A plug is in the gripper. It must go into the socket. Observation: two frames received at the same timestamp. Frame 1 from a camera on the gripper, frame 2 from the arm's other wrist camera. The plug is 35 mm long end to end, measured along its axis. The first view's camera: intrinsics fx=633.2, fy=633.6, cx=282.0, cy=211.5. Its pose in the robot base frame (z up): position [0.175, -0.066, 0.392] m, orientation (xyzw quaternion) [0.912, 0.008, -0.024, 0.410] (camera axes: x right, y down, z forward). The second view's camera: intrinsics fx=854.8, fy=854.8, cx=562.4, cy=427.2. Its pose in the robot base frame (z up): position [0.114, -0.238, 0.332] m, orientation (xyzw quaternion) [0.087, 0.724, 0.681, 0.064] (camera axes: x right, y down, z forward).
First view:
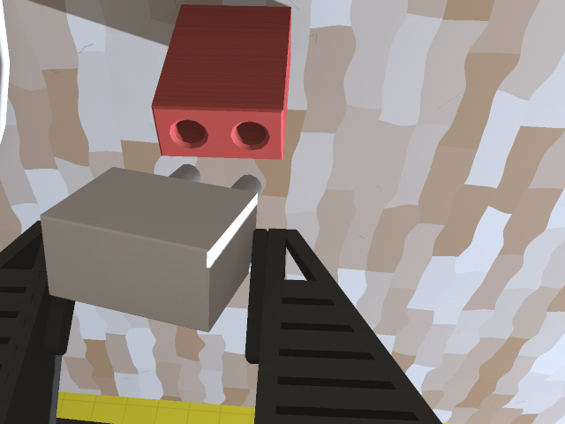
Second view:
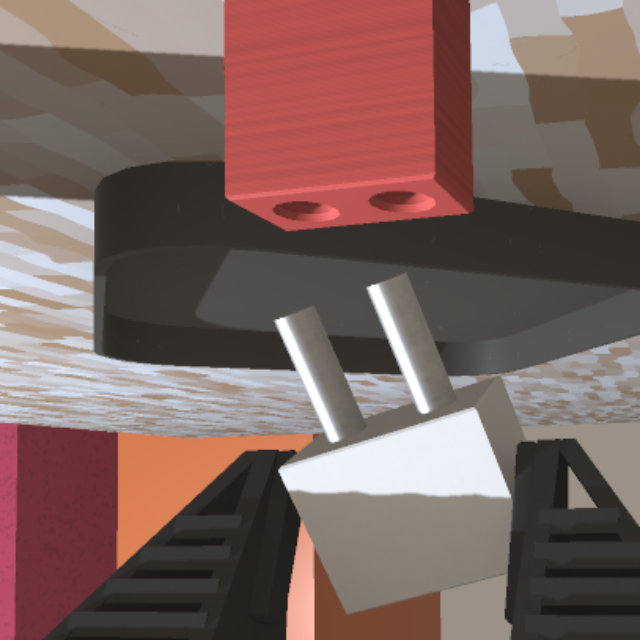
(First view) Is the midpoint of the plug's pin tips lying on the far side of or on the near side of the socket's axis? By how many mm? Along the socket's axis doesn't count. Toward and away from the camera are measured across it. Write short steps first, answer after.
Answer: The first view: tip at (218, 181), socket at (219, 135)
The second view: tip at (339, 296), socket at (353, 207)
Let g be the gap along the axis, d the offset away from the first view's camera, and s the offset to the right in the first view
s ≈ 1.3 mm
In the first view it looks 8.4 mm out along the axis: 0.67 g + 0.74 d - 0.01 s = 8.4
In the second view it looks 9.9 mm out along the axis: 0.95 g - 0.3 d + 0.08 s = 9.9
Solving: g = 10.8 mm, d = 1.6 mm
=> Far side, 1.6 mm
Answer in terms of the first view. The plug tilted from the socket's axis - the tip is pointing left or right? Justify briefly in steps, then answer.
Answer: Tip at (218, 181)
30 mm back along its center line: (142, 256)
If it were straight, that would be at (196, 320)
The difference has a component of 62.4 px left
At about 6.79 px/mm, that's 62.4 / 6.79 = 9.2 mm
Its tail end leans asin(9.2 / 30) = 18° that way, so its tip points right
=> Right
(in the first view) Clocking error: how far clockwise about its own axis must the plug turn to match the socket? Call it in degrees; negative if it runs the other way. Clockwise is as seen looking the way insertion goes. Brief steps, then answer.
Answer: Across its tip, its midline runs from (178, 173) to (261, 188)
Matched to the socket, that would run from (178, 173) to (261, 188)
So it's rolled about 0°
=> 0
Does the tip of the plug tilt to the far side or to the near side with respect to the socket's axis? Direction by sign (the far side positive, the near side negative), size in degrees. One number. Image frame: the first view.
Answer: 20
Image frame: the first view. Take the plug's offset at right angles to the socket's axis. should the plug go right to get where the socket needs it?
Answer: no
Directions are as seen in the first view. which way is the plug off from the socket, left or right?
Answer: right
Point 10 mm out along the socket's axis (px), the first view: (213, 171)
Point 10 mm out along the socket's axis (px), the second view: (354, 292)
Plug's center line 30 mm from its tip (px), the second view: (438, 527)
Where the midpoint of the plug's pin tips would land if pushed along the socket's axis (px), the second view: (338, 203)
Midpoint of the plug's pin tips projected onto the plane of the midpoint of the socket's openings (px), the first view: (225, 142)
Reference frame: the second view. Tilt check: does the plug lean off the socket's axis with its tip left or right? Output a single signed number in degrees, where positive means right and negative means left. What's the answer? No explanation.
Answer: -22
